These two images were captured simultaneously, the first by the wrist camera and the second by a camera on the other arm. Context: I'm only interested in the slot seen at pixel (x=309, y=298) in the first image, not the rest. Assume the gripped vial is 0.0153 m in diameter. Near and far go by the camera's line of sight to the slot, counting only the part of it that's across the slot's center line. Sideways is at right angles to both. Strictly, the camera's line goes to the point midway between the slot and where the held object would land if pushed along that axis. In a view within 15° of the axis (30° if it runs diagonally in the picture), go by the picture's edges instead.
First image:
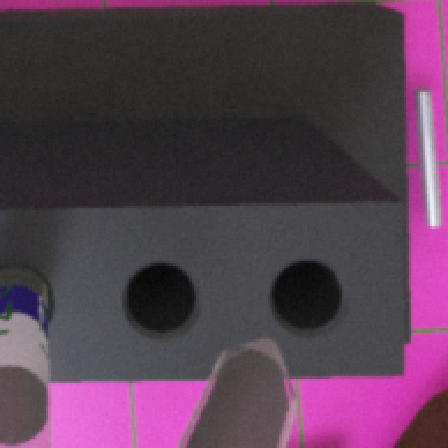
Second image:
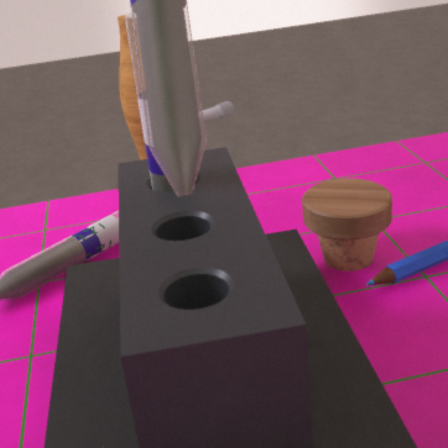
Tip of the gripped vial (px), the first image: (269, 347)
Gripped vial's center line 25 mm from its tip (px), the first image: (239, 427)
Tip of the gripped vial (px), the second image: (184, 195)
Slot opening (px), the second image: (195, 287)
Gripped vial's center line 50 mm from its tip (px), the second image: (160, 14)
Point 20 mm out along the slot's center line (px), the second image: (185, 217)
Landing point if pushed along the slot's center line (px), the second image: (193, 256)
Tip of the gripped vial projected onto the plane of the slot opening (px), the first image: (243, 294)
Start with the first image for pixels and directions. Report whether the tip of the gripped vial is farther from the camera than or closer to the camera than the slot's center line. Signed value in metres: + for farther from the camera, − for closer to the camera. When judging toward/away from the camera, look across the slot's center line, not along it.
-0.0085
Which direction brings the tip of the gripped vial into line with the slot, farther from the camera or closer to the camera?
Farther
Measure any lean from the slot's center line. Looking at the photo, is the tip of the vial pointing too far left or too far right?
It's pointing too far right.
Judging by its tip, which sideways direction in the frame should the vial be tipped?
Left
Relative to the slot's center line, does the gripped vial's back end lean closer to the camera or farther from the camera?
Closer
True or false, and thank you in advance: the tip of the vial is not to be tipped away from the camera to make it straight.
True
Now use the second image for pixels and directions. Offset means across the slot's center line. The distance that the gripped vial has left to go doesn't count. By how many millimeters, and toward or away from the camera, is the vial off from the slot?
15.7 mm away from the camera.
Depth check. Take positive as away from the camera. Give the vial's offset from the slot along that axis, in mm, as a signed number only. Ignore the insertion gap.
+15.7
